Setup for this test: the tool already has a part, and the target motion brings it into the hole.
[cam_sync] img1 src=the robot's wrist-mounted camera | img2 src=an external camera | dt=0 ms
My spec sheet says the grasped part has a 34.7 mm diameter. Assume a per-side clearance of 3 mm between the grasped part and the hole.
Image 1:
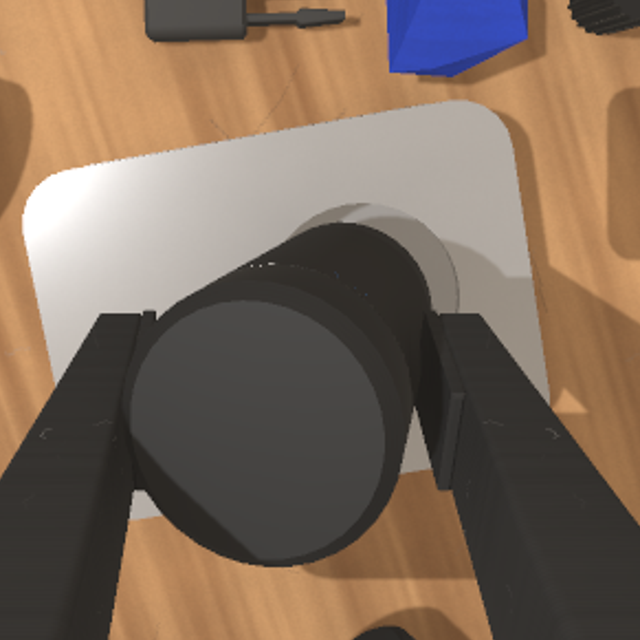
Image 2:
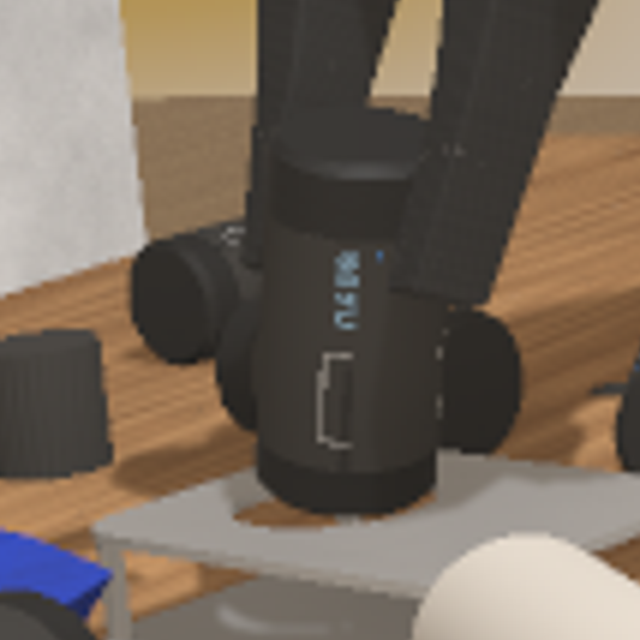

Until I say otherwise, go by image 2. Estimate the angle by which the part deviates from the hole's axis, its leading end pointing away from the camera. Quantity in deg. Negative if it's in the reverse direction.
13

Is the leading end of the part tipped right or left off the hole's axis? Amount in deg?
left, 8°

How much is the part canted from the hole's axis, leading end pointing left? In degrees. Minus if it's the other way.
8

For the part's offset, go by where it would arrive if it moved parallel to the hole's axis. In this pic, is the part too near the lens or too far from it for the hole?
Too near

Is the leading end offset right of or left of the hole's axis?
right

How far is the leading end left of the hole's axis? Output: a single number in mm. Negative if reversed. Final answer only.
-2
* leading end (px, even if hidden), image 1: [345, 306]
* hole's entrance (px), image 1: [362, 300]
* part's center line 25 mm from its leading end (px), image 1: [322, 336]
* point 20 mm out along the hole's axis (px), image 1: [376, 324]
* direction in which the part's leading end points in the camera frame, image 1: [0.26, -0.08, 0.96]
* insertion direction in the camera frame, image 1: [0.00, -0.10, 1.00]
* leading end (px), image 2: [345, 481]
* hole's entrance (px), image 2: [334, 500]
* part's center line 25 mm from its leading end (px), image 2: [351, 362]
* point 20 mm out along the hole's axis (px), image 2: [323, 399]
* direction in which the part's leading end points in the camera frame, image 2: [-0.03, 0.92, 0.40]
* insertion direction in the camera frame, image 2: [0.11, 0.98, 0.18]
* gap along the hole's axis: 4 mm
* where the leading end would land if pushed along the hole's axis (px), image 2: [347, 503]
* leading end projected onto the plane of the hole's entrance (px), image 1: [342, 301]

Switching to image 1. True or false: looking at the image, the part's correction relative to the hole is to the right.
True

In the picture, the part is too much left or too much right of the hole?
Too much left
